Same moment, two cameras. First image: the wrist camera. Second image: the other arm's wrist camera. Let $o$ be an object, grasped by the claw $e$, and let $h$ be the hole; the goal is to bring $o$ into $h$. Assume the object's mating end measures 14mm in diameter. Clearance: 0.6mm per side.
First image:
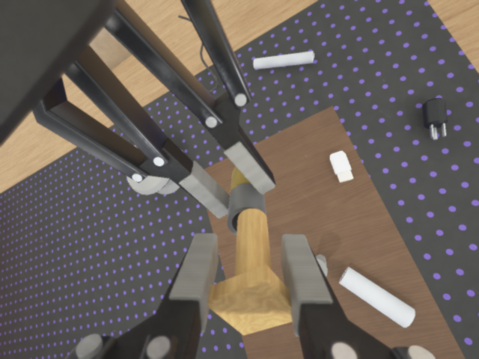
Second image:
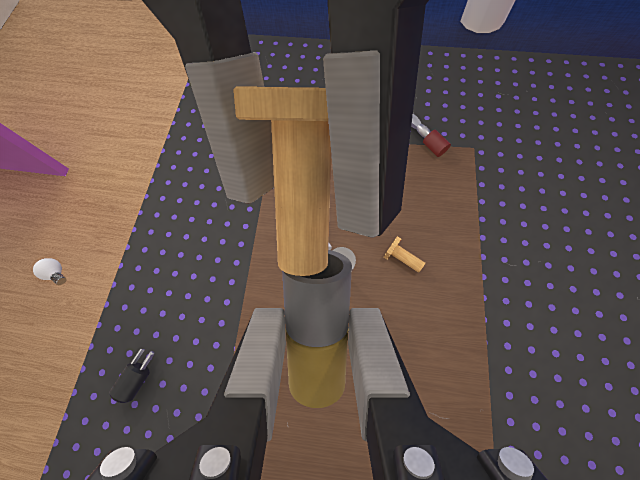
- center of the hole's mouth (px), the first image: (247, 223)
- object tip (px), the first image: (252, 219)
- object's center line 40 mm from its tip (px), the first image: (253, 300)
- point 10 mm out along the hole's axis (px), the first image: (247, 237)
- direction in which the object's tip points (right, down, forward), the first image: [0.04, -0.52, 0.85]
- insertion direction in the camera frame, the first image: [0.03, -0.52, 0.86]
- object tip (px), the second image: (302, 262)
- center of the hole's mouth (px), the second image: (316, 264)
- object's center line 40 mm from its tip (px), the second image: (302, 106)
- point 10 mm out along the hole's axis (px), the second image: (316, 232)
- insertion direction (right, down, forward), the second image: [0.00, 0.90, 0.43]
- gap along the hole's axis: 1.4 mm
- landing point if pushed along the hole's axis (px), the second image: (303, 267)
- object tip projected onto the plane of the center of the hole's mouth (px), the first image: (252, 217)
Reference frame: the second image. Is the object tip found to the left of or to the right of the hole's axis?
left
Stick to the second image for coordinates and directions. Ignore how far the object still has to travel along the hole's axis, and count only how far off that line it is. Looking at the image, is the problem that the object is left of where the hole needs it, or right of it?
It's left of it.
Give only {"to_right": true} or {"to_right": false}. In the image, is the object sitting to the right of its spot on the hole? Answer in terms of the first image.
{"to_right": true}
